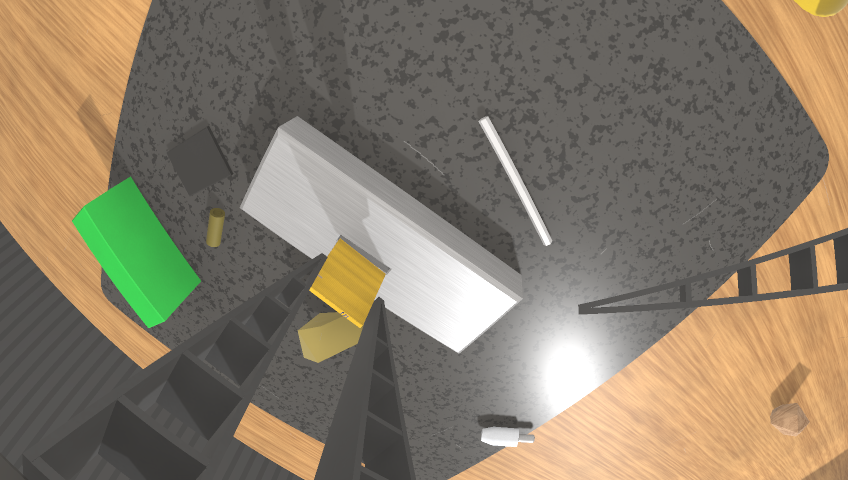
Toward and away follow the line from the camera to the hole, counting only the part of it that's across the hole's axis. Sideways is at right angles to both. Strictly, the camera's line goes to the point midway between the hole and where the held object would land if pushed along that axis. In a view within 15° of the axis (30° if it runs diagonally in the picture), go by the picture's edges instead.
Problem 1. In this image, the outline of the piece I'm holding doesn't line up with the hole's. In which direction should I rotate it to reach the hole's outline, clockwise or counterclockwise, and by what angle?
Counterclockwise, 4°.
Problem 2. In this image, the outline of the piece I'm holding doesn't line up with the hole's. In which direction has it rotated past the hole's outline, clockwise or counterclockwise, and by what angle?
Clockwise, 4°.
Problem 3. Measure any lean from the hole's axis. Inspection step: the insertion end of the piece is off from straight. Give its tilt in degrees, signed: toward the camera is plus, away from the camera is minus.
2°
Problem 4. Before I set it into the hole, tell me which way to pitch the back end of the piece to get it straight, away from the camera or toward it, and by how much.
Toward the camera by 2°
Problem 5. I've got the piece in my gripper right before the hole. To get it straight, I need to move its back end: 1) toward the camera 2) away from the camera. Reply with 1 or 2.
1
